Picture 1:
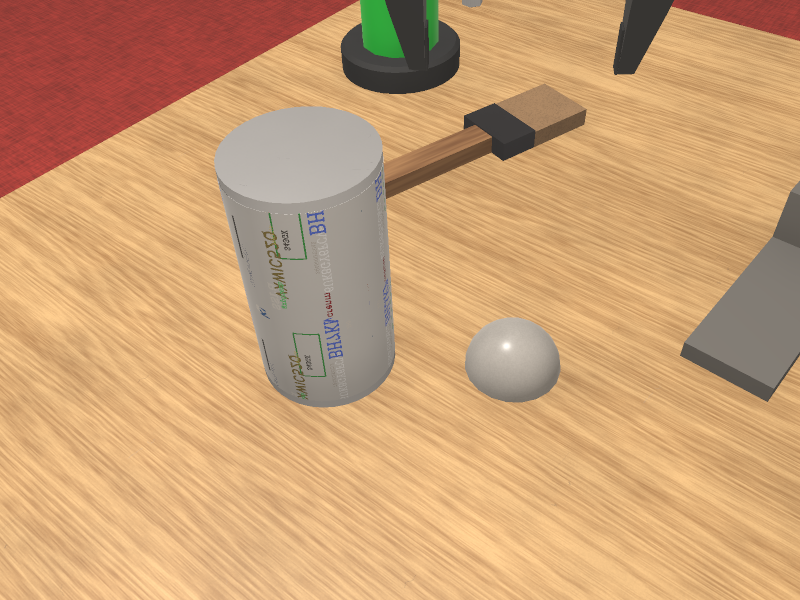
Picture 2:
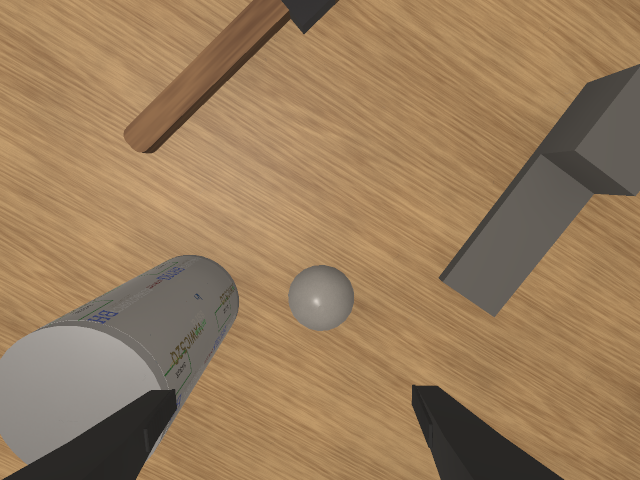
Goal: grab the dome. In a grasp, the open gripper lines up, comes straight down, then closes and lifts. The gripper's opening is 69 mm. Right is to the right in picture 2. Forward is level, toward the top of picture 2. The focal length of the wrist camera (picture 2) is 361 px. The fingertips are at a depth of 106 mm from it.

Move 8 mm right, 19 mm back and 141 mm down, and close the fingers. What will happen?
It's held firmly, and lifts cleanly.

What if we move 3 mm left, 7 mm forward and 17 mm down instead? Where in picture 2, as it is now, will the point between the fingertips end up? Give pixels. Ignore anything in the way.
(288, 348)

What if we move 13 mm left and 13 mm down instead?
(258, 372)

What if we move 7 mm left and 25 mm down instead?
(279, 354)

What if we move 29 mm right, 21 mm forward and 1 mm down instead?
(395, 326)

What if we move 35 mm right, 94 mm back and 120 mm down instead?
(362, 418)
